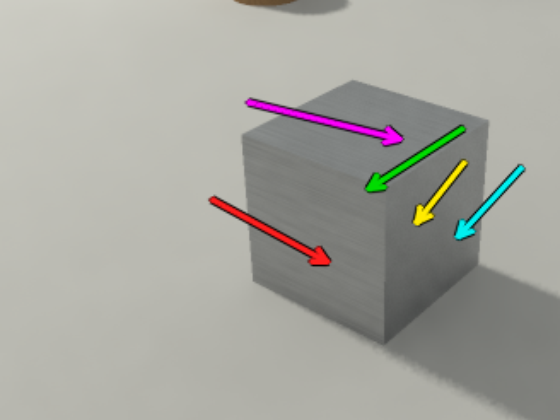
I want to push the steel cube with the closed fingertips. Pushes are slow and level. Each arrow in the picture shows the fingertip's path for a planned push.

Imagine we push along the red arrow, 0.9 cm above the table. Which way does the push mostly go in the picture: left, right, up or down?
right

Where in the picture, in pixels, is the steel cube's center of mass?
[367, 203]

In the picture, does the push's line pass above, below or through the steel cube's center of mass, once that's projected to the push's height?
Below it

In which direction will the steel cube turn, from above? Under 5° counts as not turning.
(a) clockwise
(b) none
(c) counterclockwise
c
